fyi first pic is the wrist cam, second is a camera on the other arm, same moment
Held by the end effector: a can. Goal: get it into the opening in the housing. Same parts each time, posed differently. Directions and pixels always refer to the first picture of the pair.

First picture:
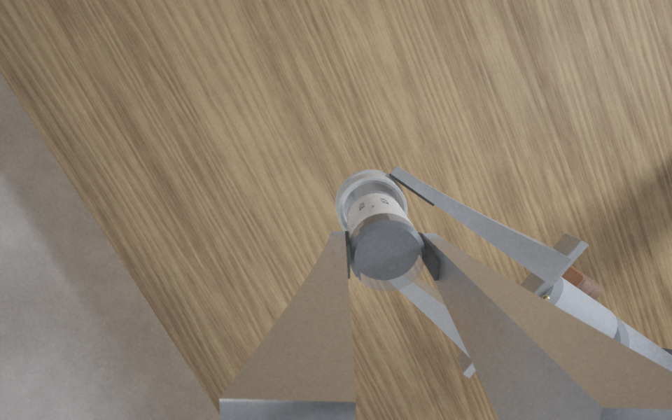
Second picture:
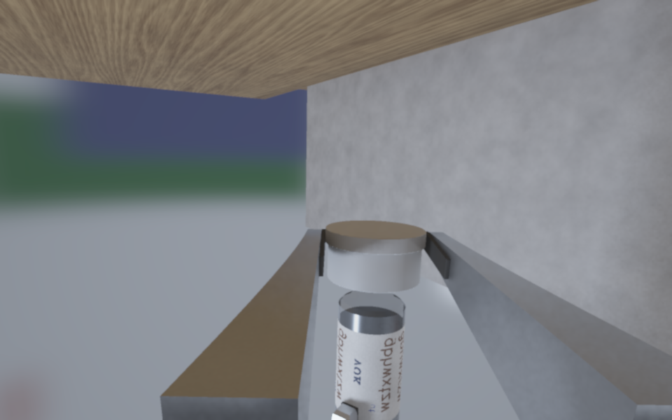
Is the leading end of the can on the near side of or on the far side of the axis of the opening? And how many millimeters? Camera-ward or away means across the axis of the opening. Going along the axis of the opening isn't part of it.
0.0 mm
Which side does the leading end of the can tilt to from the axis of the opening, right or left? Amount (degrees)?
0°

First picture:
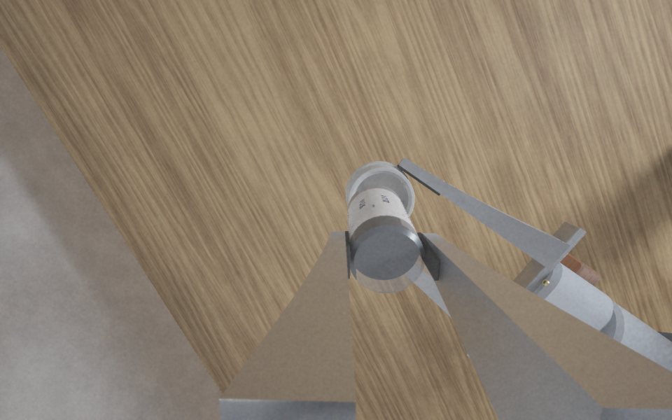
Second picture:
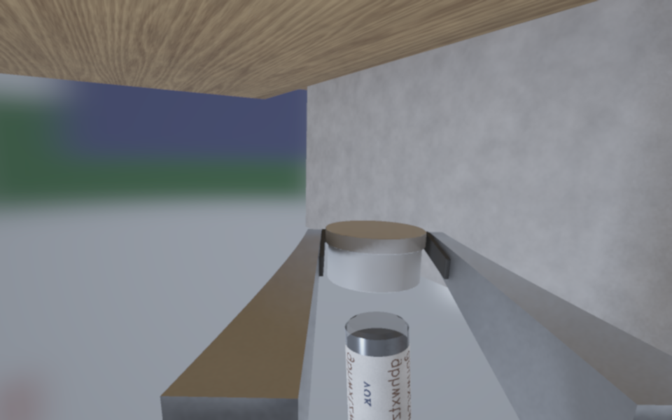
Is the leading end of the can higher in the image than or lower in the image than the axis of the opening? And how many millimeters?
0.3 mm higher
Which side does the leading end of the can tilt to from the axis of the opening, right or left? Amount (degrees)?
0°

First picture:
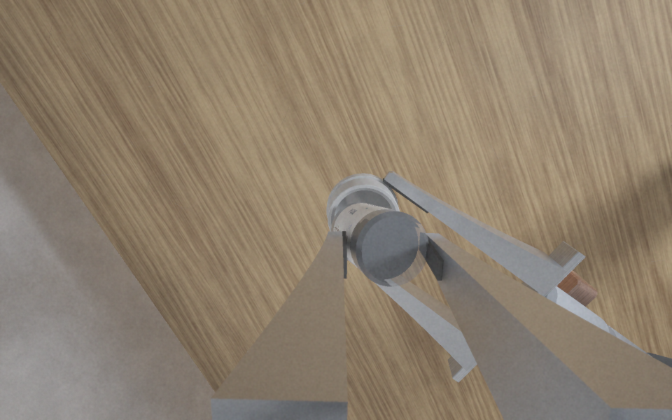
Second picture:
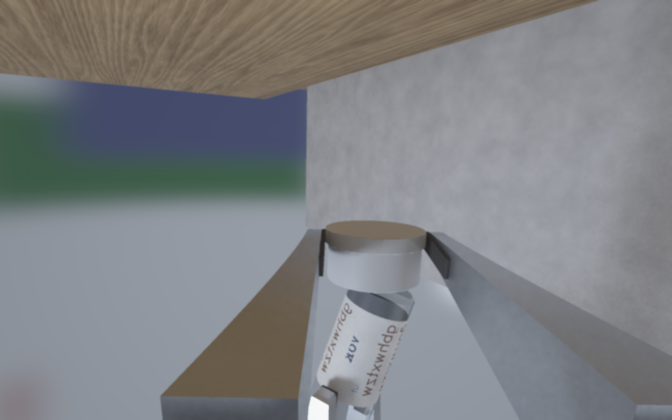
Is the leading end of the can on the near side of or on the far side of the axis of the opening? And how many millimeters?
3.6 mm to the far side
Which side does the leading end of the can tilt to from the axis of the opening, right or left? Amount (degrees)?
13° left

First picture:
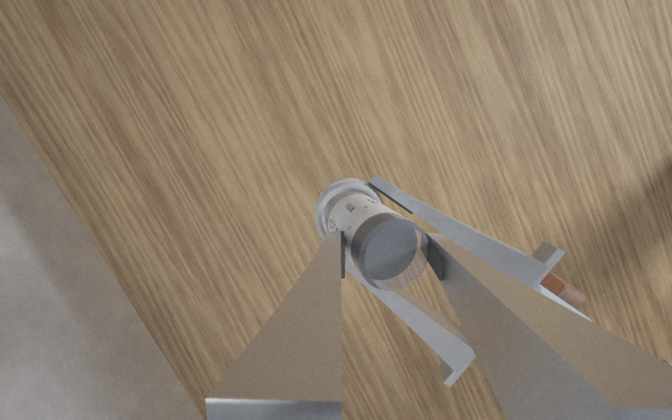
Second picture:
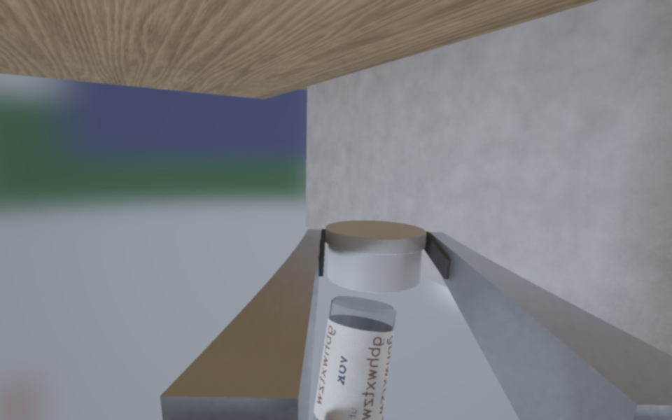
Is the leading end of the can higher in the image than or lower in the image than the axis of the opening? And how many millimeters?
4.4 mm higher
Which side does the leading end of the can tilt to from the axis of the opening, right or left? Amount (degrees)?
15° left
